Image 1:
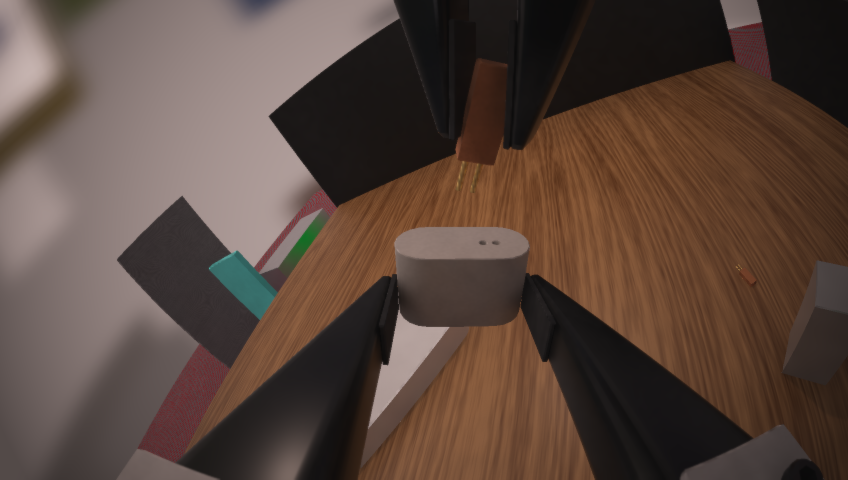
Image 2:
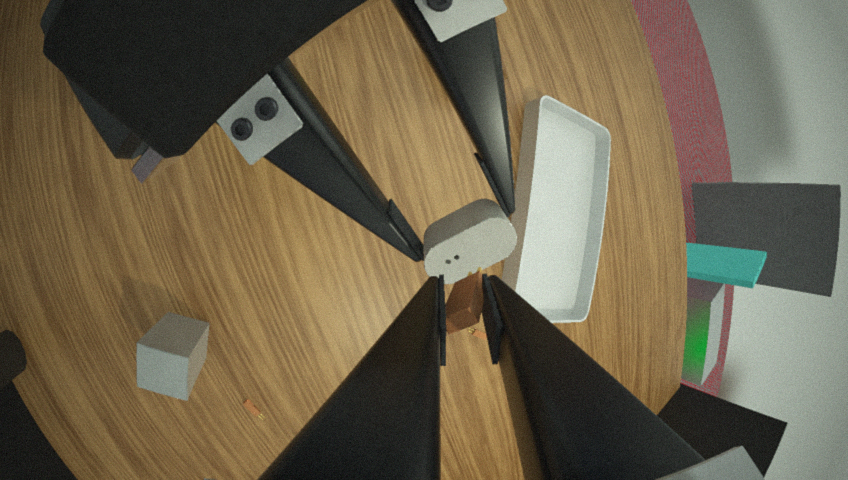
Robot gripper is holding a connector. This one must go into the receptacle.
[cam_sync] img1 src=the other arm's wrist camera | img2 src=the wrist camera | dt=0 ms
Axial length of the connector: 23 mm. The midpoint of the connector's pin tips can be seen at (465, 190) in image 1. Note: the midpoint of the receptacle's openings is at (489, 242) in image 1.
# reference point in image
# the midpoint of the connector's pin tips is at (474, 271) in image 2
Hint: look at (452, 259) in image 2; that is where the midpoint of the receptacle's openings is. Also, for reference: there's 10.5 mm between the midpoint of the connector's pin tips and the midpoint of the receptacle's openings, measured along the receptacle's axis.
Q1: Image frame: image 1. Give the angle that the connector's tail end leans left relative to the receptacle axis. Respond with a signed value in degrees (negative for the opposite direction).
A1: -12
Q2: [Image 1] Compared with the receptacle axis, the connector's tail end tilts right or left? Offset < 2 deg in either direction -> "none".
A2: right
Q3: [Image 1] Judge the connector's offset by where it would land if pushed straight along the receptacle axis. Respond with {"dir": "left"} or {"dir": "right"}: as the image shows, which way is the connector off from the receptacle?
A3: {"dir": "left"}
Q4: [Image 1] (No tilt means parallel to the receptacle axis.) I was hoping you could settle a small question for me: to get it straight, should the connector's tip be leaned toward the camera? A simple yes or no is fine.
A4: Yes
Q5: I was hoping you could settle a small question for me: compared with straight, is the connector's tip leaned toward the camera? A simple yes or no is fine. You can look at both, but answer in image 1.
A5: No
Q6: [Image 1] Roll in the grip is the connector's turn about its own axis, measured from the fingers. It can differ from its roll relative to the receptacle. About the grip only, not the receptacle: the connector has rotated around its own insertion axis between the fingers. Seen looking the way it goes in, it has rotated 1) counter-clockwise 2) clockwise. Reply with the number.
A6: 1
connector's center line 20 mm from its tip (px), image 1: (494, 80)
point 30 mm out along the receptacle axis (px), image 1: (498, 78)
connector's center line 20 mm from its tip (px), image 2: (461, 314)
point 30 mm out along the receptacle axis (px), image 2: (465, 335)
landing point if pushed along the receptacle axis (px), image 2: (469, 250)
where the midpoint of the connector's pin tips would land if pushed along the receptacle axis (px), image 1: (463, 243)
